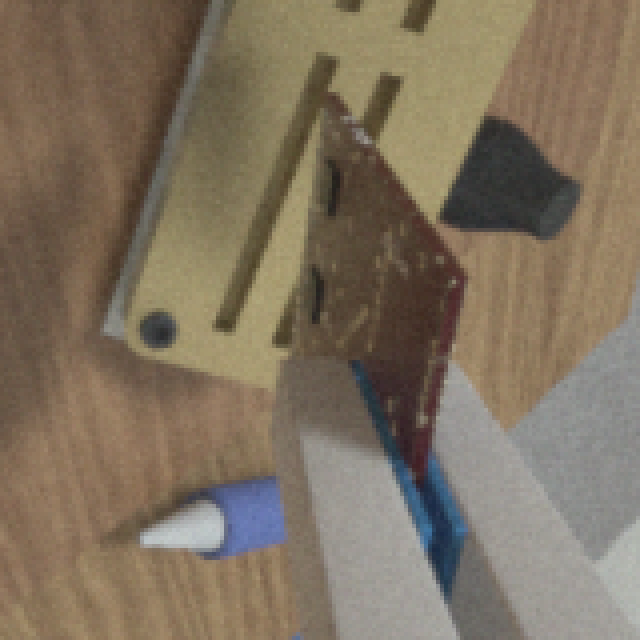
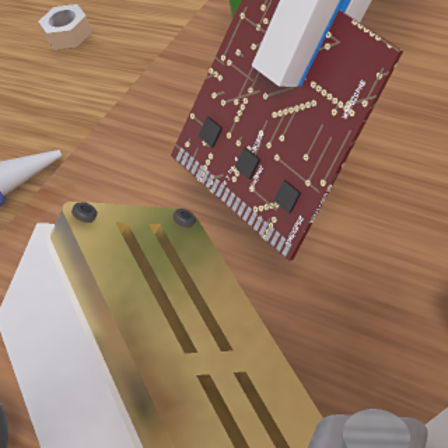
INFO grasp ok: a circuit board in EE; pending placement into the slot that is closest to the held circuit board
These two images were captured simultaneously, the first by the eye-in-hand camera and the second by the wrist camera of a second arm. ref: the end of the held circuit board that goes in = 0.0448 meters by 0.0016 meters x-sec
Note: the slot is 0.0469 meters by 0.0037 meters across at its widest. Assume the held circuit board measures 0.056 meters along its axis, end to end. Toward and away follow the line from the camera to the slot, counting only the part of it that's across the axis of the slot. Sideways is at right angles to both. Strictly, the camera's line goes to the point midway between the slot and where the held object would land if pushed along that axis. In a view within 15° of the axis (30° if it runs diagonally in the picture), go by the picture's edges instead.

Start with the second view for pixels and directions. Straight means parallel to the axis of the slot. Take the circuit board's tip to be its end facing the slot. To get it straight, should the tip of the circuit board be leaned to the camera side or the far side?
Lean it 4° to the far side.

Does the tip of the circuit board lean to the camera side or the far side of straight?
It leans to the camera side, by 4°.

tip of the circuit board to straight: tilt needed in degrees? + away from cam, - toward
+4°

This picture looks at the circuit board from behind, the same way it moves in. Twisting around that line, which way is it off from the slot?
Counterclockwise.

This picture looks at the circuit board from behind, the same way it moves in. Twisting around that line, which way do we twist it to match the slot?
Clockwise.

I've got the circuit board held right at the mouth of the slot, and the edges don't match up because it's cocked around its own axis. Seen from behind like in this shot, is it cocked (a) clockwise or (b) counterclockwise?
b

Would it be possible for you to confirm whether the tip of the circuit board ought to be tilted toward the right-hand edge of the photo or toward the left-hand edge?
It ought to be tilted toward the left-hand edge.
